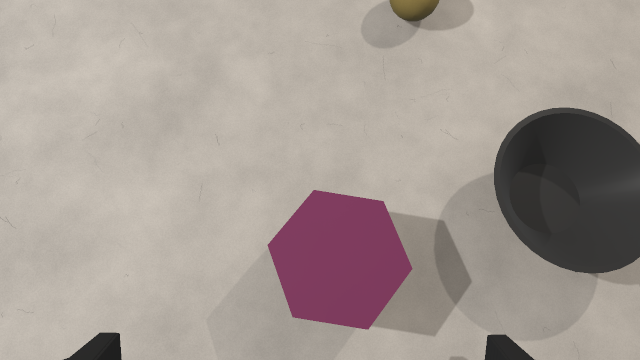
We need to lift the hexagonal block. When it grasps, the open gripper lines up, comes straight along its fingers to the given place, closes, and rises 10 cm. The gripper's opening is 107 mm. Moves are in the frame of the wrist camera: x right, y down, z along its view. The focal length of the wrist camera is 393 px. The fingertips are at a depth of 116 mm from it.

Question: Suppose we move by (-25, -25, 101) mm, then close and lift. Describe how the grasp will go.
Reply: A finger hits the hexagonal block on the way in.

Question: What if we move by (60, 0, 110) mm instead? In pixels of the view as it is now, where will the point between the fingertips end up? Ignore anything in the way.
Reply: (417, 268)

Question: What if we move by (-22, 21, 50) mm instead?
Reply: (257, 351)

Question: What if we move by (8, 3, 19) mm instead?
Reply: (331, 336)
